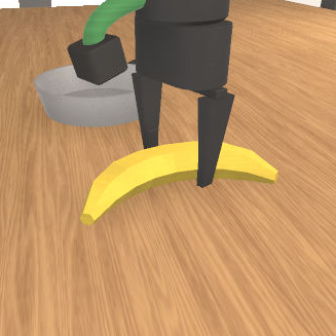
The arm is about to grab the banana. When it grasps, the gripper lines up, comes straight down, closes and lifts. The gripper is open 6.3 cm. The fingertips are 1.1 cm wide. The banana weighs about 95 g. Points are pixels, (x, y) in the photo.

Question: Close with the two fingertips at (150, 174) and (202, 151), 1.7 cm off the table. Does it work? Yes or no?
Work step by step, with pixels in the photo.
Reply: Way in: a finger hits the banana at (145, 159).
Answer: No
